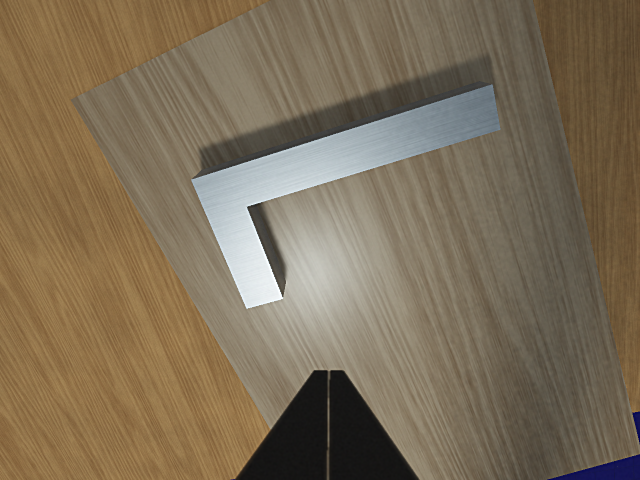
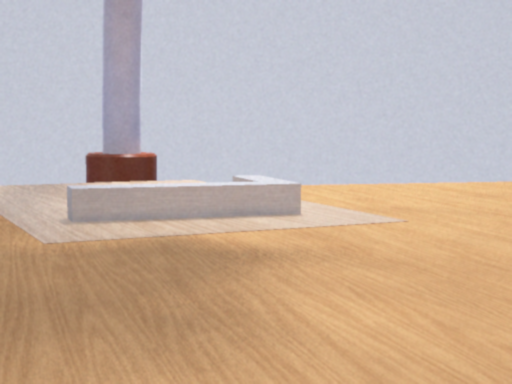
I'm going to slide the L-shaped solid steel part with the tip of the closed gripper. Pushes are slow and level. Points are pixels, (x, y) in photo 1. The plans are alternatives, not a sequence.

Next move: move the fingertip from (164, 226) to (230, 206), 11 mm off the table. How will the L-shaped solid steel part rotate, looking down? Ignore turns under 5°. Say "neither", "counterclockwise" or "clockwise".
neither

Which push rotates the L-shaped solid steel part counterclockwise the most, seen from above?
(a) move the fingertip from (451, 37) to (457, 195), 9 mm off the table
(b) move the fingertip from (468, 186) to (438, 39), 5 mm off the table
(b)

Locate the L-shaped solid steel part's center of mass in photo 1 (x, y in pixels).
(314, 180)

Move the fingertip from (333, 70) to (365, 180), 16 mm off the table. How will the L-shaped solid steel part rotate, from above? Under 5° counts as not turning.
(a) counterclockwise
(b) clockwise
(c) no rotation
b

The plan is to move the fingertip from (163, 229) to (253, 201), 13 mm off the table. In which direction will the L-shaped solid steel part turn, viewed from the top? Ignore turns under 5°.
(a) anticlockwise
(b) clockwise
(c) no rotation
c

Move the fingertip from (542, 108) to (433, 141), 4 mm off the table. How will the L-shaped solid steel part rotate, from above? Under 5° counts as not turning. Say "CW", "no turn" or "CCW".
no turn

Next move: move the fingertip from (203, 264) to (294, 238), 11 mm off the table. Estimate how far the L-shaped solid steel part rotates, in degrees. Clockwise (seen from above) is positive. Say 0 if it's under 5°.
-13

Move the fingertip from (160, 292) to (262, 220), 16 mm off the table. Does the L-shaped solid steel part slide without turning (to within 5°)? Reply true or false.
true

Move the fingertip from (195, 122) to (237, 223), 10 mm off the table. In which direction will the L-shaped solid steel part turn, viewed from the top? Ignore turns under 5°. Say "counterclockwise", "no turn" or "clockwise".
counterclockwise

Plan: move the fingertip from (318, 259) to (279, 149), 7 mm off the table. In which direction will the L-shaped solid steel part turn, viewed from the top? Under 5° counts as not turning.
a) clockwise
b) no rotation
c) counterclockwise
a

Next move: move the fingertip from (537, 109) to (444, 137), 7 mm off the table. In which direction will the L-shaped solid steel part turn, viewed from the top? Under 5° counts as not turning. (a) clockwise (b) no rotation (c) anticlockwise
b
